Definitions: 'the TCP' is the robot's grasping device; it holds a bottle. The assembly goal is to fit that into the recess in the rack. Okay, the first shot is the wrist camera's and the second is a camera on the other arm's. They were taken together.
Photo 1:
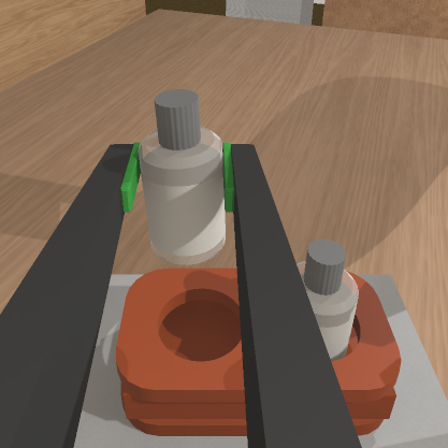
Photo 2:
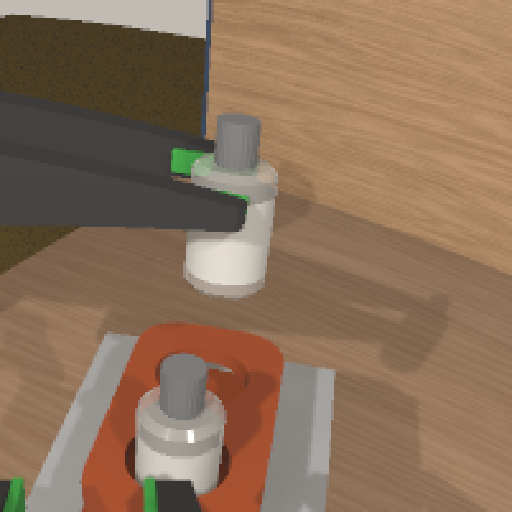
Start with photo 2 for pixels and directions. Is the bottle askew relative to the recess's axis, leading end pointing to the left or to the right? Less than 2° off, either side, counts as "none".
none
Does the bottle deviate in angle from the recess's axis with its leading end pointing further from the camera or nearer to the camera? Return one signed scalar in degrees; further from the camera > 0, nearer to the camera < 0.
-2
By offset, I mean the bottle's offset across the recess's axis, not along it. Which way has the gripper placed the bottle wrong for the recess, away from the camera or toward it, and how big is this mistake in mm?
Away from the camera, 3.2 mm.
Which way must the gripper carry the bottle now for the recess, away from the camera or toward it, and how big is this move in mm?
Toward the camera, 3.2 mm.
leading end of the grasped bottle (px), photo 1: (188, 242)
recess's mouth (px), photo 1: (201, 322)
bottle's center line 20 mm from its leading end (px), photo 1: (183, 188)
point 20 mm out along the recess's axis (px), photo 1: (200, 277)
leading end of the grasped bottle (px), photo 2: (224, 283)
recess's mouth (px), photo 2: (202, 374)
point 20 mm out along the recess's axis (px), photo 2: (207, 319)
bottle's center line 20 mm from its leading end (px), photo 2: (230, 217)
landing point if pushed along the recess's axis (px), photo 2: (215, 369)
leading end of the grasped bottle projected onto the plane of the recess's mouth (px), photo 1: (190, 313)
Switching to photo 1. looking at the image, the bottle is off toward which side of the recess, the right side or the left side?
the left side
